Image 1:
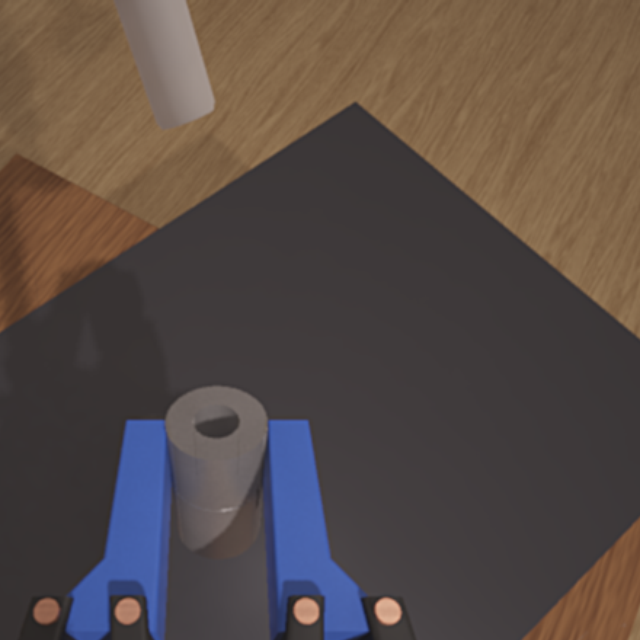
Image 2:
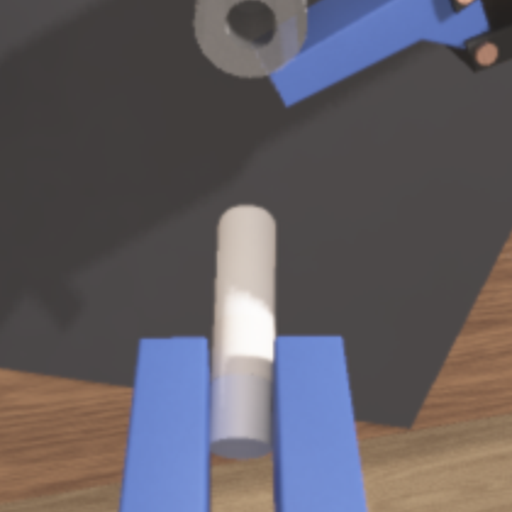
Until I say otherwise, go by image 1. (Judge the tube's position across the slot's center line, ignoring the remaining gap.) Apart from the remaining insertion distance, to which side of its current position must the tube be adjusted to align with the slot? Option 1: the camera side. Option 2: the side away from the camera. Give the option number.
1

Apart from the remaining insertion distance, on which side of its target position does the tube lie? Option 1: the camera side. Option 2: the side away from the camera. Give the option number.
2

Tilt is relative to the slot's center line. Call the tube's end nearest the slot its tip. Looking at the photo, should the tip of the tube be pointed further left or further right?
It should be pointed further left.

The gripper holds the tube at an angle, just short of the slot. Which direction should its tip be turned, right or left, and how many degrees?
Left, 17 degrees

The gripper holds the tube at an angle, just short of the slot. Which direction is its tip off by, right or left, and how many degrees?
Right, 17 degrees

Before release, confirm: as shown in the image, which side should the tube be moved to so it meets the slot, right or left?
Right

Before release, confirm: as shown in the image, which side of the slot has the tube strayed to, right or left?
Left

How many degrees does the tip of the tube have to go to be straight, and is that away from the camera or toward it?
12°, away from the camera

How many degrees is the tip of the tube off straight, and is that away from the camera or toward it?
12°, toward the camera
